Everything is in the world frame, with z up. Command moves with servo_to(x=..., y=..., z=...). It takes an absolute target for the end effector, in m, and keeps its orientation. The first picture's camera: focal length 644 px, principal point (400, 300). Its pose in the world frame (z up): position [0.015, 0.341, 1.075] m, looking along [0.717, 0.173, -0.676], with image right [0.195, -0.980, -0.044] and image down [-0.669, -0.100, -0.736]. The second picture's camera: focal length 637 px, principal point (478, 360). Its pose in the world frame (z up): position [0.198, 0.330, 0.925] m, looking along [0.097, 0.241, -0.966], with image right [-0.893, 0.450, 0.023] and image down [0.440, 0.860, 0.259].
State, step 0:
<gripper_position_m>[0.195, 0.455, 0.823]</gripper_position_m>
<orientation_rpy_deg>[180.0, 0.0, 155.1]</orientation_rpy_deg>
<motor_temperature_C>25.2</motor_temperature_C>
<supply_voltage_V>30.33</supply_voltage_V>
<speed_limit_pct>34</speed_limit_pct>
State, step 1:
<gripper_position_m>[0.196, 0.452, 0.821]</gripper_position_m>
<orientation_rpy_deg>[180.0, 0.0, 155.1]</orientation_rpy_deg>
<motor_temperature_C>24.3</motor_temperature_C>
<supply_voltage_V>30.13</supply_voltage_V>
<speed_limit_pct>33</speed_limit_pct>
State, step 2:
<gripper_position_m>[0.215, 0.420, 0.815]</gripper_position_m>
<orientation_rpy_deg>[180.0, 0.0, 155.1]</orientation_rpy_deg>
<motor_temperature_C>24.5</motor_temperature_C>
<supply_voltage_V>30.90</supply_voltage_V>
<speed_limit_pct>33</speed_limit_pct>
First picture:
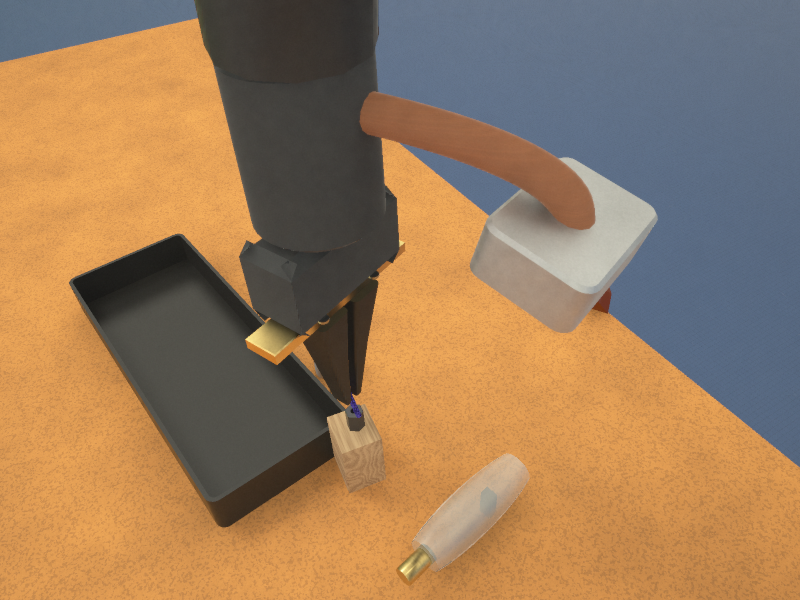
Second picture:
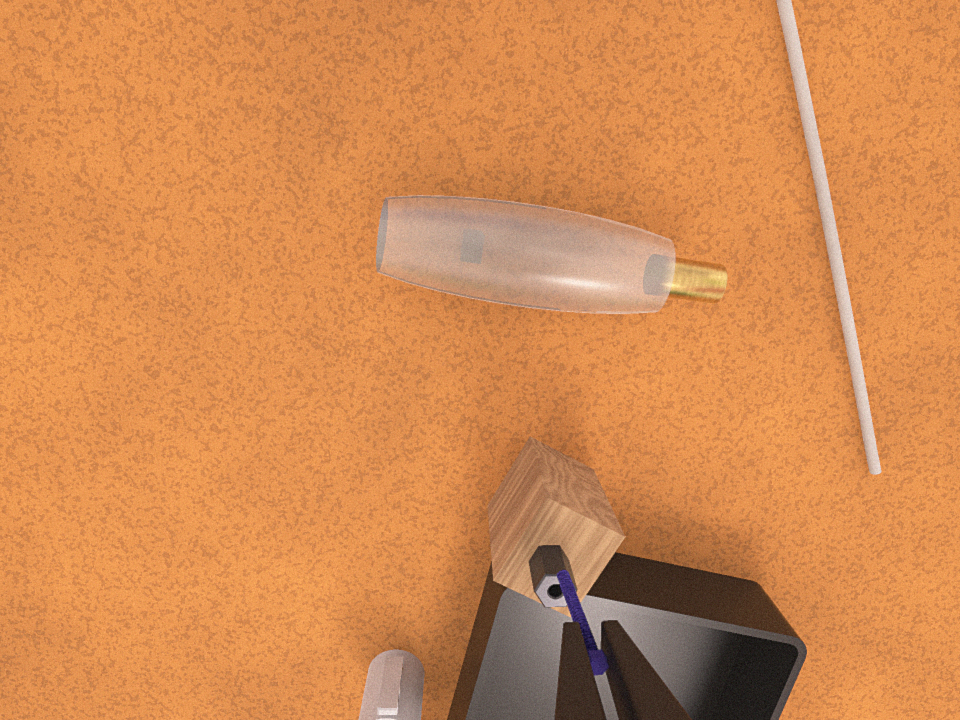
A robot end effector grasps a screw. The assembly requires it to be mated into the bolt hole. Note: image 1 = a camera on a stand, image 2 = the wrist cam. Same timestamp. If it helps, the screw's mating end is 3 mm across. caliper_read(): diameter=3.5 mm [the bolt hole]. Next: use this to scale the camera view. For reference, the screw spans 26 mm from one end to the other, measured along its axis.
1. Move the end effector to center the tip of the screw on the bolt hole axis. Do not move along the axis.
servo_to(x=0.218, y=0.424, z=0.815)
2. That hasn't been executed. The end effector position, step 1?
[0.196, 0.452, 0.821]
